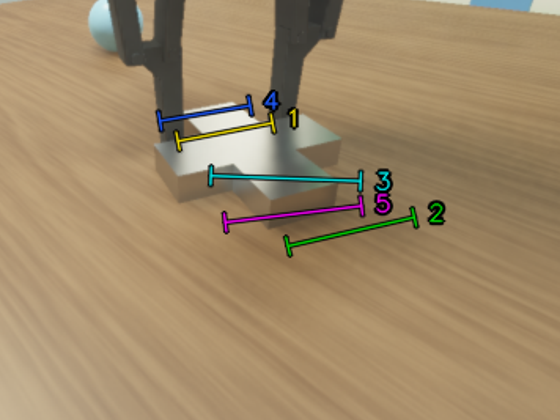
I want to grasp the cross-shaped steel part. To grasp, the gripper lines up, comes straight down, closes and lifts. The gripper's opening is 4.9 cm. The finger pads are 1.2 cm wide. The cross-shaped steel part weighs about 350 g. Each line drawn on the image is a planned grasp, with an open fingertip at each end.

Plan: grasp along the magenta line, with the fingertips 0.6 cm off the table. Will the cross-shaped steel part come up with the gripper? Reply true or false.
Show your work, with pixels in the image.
Open fingertips: (225, 222) and (361, 205)
Way in: clear.
The fingers overlap it by 0.6 cm from their tips.
They meet a corner or a slope.
That's too steep for friction to hold.
Answer: false
